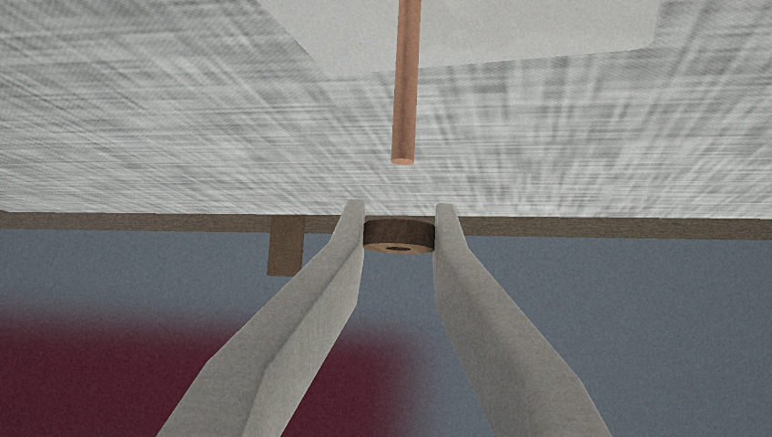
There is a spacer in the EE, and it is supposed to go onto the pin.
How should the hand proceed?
It's lined up and straight, so guide it straight on.
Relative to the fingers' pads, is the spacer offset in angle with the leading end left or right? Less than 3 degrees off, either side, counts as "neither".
neither
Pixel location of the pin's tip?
[402, 161]
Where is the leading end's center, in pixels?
[399, 225]
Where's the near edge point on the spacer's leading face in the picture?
[399, 218]
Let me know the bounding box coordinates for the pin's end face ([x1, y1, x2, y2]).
[390, 158, 414, 165]
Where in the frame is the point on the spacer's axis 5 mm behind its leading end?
[398, 244]
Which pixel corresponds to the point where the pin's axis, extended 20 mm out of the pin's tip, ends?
[399, 236]
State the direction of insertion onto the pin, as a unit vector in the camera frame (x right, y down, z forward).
[0.05, -0.98, 0.18]
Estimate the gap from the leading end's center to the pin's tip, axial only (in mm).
17
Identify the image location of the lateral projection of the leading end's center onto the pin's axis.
[399, 225]
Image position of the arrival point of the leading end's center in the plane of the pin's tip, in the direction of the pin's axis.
[402, 161]
